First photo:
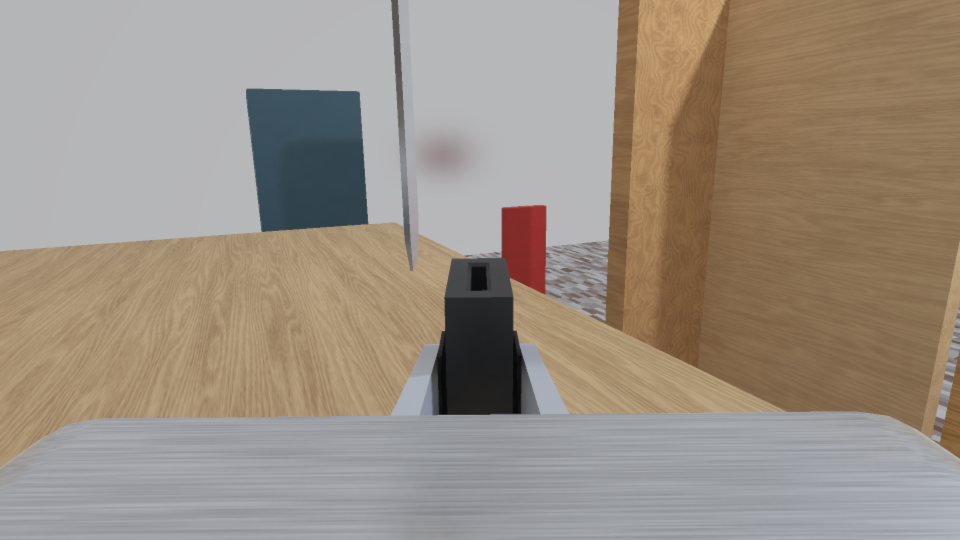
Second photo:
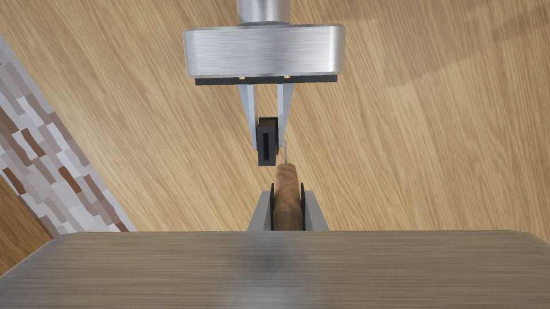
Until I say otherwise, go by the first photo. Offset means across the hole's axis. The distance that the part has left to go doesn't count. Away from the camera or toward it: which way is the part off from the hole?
away

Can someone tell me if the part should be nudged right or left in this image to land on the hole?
It should be nudged right.

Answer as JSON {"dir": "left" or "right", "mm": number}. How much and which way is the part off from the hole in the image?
{"dir": "left", "mm": 15}

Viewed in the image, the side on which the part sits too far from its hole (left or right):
Left
